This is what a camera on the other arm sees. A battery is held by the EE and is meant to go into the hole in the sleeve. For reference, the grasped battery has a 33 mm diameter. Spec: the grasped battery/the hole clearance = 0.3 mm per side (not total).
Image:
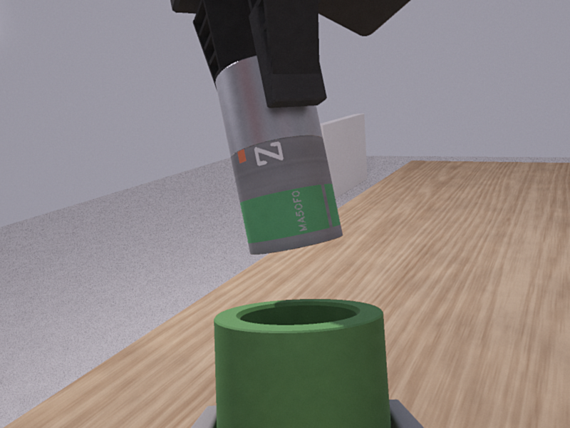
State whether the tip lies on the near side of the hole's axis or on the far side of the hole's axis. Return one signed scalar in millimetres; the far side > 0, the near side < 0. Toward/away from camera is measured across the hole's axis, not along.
19.9
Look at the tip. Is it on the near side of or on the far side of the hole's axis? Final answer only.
Far side
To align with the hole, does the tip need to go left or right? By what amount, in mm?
0.6 mm left
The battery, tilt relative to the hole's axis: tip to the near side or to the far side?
Far side
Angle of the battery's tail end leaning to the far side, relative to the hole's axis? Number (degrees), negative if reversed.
-4.2
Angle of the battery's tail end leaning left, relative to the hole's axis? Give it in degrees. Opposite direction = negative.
8.8
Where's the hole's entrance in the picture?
(297, 311)
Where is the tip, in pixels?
(296, 245)
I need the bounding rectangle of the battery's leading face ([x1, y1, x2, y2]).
[250, 235, 343, 255]
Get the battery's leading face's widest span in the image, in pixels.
95
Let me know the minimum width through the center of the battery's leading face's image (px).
7
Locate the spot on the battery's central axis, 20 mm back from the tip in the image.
(285, 189)
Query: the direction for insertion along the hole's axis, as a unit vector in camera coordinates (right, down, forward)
[0.04, 1.00, -0.08]
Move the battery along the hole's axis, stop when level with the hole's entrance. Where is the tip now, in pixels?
(299, 300)
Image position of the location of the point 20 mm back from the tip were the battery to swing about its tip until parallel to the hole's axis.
(293, 188)
